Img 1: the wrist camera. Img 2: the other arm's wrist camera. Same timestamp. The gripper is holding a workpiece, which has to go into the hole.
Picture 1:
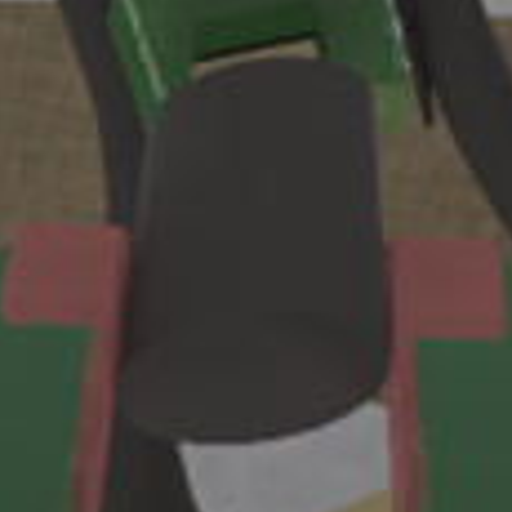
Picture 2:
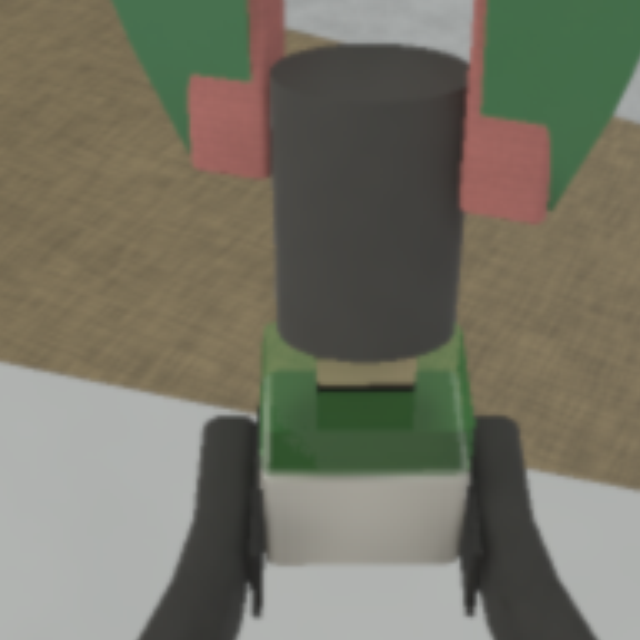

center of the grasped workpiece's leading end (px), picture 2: (365, 367)
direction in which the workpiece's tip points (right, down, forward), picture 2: [0.00, 0.74, 0.67]
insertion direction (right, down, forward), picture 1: [0.01, -0.48, 0.88]
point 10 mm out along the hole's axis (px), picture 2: (366, 307)
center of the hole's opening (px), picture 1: (262, 71)
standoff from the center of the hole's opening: 1.0 mm
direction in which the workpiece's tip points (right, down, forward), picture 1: [0.01, -0.48, 0.88]
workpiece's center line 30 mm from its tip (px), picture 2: (371, 145)
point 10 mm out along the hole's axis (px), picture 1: (259, 136)
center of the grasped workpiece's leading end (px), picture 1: (262, 77)
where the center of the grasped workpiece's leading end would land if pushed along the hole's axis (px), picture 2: (365, 374)
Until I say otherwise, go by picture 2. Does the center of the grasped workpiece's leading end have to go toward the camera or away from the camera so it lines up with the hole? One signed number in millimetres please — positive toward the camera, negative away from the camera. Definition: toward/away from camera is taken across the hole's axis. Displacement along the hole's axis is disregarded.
0.0
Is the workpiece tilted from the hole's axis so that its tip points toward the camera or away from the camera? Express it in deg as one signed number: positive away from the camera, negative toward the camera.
0.0
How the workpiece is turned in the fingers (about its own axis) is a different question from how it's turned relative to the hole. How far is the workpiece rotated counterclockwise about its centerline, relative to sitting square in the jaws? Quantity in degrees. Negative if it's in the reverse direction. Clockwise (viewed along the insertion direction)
16.4
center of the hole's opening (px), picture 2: (364, 374)
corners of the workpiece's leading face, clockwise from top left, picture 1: (197, 64), (311, 40), (326, 91), (213, 114)
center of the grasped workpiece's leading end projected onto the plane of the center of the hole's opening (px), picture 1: (262, 71)
